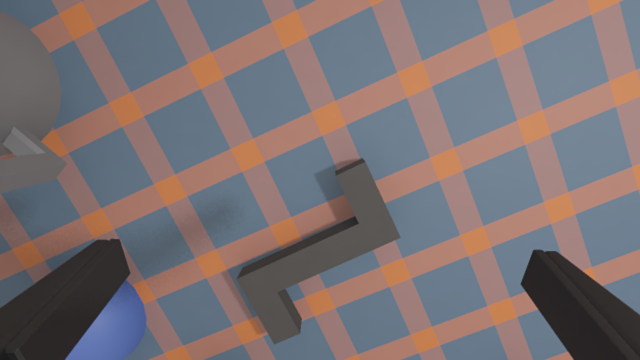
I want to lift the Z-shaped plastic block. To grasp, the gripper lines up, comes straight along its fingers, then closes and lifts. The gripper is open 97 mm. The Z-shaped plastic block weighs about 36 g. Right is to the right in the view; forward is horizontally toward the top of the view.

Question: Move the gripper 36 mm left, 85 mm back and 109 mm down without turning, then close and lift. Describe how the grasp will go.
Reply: It's held firmly, and lifts cleanly.

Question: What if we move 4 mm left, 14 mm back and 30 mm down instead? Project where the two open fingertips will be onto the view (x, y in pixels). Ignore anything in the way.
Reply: [170, 256] and [455, 263]

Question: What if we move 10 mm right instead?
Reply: [167, 256] and [568, 266]

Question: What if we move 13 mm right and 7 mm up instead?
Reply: [164, 270] and [604, 282]
